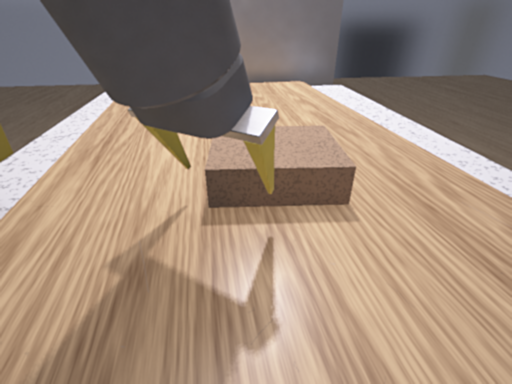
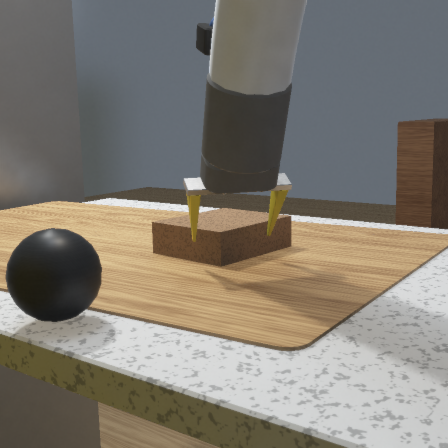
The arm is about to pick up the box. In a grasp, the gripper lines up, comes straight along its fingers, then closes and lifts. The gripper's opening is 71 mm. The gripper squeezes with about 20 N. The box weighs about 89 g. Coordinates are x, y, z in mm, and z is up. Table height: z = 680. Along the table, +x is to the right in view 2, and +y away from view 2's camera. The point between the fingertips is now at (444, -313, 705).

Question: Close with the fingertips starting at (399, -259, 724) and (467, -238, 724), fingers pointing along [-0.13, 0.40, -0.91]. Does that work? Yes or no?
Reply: No
